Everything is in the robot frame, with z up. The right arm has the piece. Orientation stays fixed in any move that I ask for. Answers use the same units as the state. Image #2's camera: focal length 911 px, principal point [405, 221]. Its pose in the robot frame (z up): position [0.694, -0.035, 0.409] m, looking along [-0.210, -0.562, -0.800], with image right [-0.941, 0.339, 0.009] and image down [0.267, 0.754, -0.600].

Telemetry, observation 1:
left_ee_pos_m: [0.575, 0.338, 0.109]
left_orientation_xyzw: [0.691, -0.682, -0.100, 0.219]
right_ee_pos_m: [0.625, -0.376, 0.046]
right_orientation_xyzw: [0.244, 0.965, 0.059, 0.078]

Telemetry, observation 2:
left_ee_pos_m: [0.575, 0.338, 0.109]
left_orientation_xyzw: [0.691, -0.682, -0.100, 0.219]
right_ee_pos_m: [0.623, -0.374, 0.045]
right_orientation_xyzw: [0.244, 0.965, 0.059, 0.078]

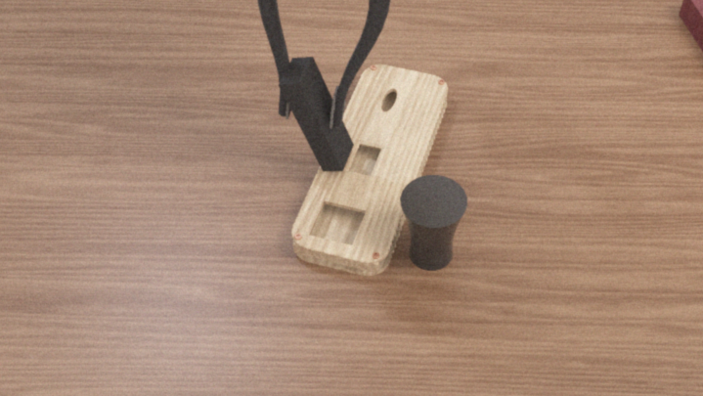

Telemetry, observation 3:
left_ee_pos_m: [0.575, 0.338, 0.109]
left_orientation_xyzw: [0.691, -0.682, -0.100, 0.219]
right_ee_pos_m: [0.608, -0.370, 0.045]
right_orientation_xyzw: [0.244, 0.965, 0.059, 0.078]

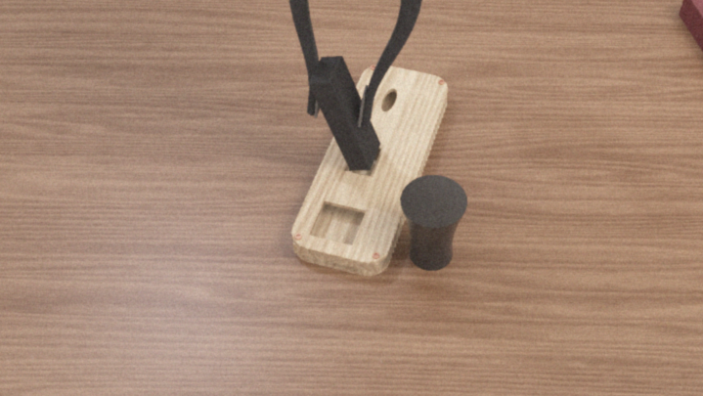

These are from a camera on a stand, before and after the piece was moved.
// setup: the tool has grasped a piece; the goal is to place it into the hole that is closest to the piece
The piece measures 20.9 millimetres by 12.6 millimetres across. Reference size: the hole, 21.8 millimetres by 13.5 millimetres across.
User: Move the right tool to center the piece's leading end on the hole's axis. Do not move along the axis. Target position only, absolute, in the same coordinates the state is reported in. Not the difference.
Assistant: [0.608, -0.372, 0.045]
